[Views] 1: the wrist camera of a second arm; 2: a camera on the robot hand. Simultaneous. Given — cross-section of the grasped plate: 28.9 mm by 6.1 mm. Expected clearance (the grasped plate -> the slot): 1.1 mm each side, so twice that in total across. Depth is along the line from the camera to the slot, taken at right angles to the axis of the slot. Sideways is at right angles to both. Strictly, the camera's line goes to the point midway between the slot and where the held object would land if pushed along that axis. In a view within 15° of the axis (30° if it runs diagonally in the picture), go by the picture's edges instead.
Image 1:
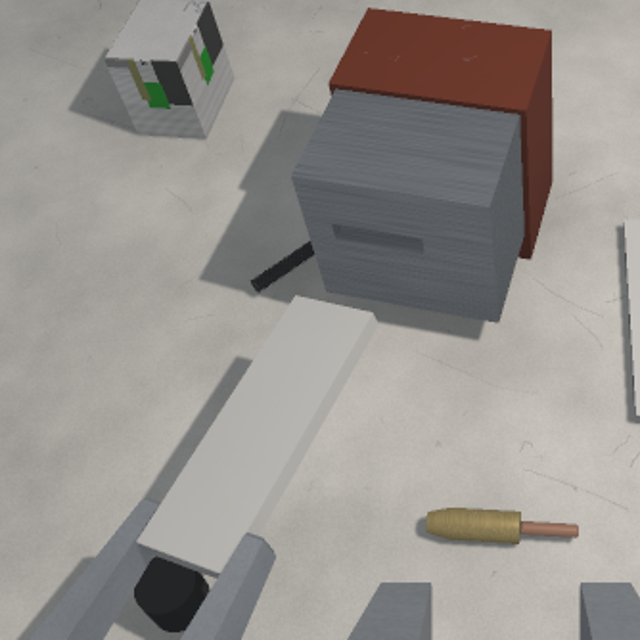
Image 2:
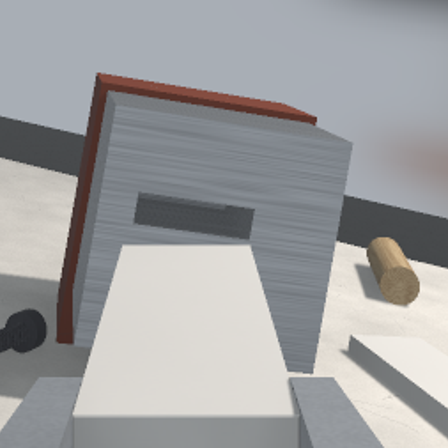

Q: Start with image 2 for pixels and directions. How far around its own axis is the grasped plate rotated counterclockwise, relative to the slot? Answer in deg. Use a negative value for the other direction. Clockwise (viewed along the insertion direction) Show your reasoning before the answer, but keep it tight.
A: Across its tip, its midline runs from [122, 258] to [249, 258]
Matched to the slot, that would run from [123, 247] to [248, 269]
So it's rolled about 10° counterclockwise
Answer: 10
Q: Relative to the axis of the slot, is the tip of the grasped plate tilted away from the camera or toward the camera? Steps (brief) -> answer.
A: Tip at [186, 258]
50 mm back along its center line: [186, 339]
If it were straight, that would be at [228, 344]
The difference has a component of 25.2 px toward the camera
At about 5.75 px/mm, that's 25.2 / 5.75 = 4.4 mm
Its rear end leans asin(4.4 / 50) = 5° that way, so its tip points away from the camera
Answer: away
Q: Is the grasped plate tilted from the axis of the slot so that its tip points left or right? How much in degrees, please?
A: right, 7°
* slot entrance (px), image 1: [378, 239]
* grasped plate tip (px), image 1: [336, 309]
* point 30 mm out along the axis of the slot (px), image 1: [347, 314]
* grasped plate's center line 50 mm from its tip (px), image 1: [252, 448]
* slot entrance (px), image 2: [194, 216]
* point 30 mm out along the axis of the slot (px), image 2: [215, 248]
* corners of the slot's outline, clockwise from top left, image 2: [138, 192], [254, 209], [249, 240], [133, 223]
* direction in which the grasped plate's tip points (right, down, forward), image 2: [0.00, 0.00, 1.00]
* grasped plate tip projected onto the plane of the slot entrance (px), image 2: [171, 228]
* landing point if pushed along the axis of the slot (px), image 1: [364, 244]
